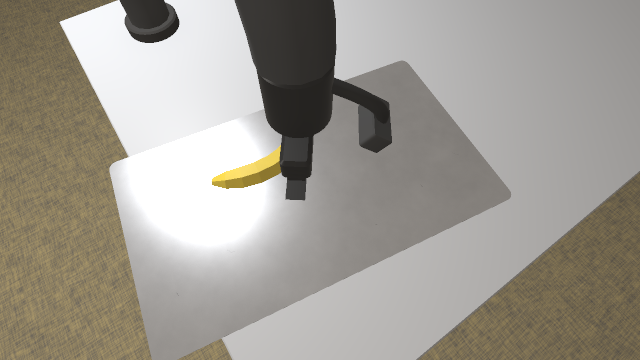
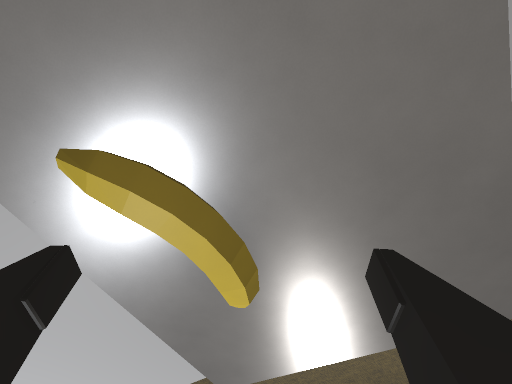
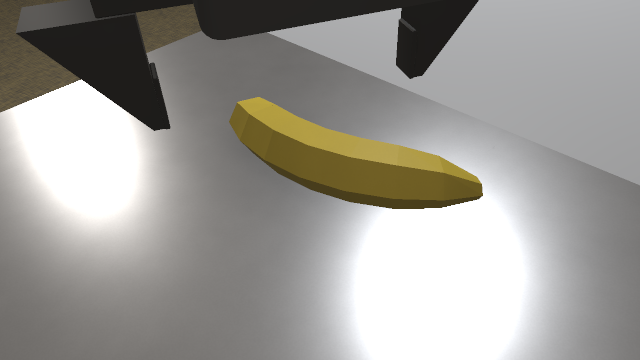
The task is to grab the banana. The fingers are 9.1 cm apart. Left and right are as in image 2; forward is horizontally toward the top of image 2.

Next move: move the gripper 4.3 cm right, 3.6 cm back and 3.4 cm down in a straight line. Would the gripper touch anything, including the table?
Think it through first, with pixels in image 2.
Path of the gripper's tip: (222, 260) to (323, 263)
Height above the table: 8.5 cm to 5.2 cm
Nothing is in the way.
Answer: No
